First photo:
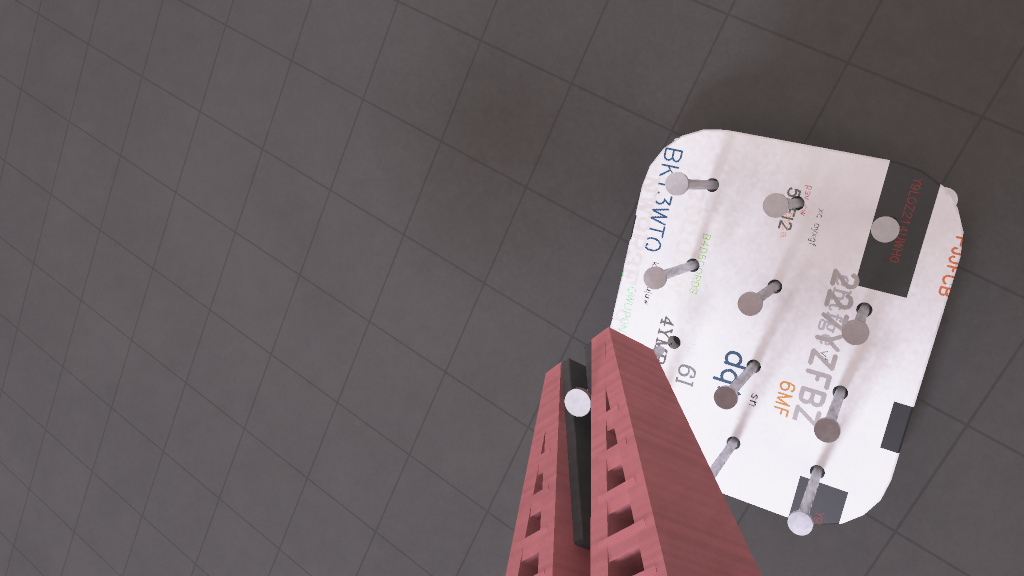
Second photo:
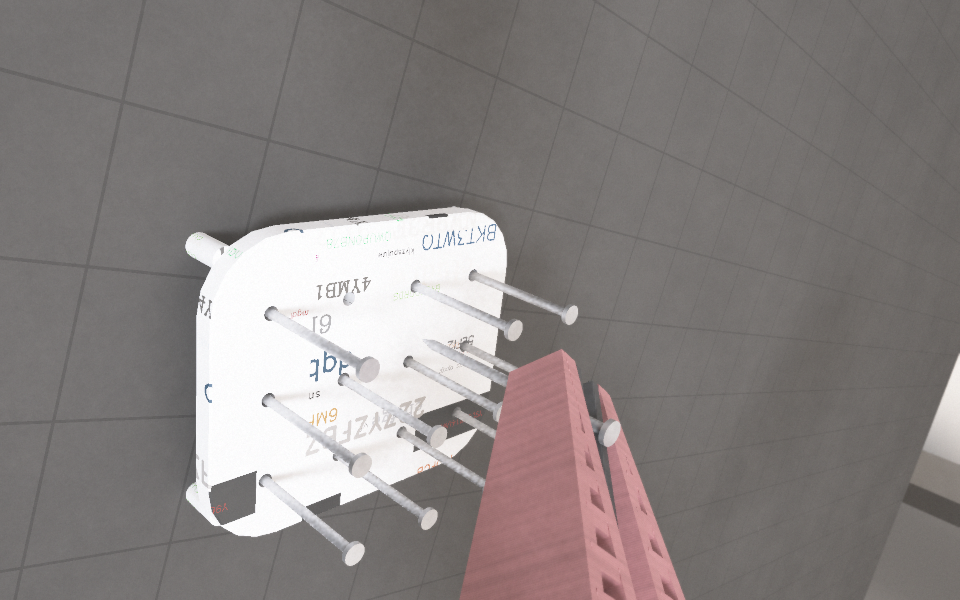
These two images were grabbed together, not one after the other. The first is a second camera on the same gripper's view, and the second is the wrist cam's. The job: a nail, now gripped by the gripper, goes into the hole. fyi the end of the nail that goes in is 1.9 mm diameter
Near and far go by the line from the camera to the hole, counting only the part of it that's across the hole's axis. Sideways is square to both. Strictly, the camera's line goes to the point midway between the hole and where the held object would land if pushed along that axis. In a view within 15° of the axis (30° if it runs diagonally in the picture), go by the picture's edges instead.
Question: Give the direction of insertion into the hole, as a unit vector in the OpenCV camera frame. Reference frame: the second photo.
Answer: [-0.71, -0.31, 0.63]
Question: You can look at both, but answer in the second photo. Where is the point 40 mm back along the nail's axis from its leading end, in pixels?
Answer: (588, 422)
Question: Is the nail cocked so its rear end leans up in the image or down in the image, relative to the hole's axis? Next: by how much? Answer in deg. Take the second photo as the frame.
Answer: 0 deg
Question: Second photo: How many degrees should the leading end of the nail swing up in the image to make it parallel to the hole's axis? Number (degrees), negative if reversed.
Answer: 0
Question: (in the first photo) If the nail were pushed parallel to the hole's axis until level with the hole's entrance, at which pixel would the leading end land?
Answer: (687, 332)
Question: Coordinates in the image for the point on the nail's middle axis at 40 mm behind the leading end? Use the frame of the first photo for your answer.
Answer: (589, 395)
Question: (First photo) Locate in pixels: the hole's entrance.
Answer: (673, 342)
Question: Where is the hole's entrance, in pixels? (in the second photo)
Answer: (349, 298)
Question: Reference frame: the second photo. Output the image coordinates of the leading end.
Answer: (422, 339)
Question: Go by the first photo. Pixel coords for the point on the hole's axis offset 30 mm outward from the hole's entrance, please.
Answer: (632, 368)
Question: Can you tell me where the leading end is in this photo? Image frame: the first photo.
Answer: (663, 347)
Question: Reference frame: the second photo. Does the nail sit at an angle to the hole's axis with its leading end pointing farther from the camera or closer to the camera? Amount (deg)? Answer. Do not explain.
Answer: farther, 1 deg
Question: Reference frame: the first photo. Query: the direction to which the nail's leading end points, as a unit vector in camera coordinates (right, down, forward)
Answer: [0.45, -0.11, 0.88]
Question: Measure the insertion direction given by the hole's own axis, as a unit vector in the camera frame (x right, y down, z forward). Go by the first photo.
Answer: [0.44, -0.10, 0.89]
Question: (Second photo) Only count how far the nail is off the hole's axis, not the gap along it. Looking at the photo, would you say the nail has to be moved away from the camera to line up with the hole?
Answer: No
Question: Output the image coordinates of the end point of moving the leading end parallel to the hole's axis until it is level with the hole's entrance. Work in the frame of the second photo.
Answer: (360, 307)
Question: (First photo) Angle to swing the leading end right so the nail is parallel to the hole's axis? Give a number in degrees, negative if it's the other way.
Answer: -1
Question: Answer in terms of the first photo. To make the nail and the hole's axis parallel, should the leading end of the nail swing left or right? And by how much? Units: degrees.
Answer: left, 1 deg
